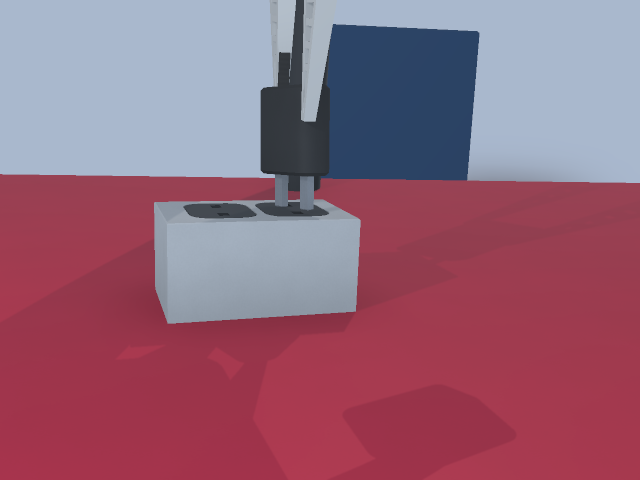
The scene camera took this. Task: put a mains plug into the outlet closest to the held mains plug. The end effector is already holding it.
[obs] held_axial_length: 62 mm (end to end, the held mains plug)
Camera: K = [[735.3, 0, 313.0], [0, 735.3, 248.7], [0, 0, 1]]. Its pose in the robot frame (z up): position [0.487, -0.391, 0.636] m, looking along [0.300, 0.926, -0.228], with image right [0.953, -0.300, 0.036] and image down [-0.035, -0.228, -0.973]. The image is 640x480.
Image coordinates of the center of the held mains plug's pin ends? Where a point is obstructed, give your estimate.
(293, 208)
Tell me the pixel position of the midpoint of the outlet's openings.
(291, 208)
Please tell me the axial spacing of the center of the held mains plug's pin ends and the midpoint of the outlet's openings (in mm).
1.3
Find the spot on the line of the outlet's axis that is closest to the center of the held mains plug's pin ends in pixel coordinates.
(291, 206)
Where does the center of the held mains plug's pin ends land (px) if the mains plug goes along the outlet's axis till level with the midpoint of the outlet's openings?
(293, 210)
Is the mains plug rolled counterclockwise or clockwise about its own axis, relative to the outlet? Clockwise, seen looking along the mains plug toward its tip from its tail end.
counterclockwise
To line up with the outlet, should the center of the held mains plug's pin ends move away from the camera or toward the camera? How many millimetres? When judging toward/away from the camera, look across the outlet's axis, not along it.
Unclear from this view: probably between 6.0 mm toward and 7.0 mm away. I'd look again from closer, or from another side.
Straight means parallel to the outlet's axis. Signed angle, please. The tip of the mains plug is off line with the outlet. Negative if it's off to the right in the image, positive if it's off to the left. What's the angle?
-2°
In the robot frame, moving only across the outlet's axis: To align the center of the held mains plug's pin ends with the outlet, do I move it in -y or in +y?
+y
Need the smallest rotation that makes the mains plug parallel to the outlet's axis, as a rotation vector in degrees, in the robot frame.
[5, 0, 0]
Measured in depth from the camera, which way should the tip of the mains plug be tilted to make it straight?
Away from the camera
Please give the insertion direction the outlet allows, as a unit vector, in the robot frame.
[0.00, 0.00, -1.00]
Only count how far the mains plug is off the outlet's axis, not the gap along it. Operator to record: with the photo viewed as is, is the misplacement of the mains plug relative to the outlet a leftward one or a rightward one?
Rightward
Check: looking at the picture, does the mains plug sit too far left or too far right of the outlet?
Too far right
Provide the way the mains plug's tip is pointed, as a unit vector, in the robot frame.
[0.00, -0.09, -1.00]
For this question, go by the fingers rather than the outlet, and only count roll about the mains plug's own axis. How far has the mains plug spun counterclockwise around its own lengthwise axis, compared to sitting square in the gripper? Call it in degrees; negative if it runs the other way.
20
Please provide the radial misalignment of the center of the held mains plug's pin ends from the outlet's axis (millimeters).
5.0
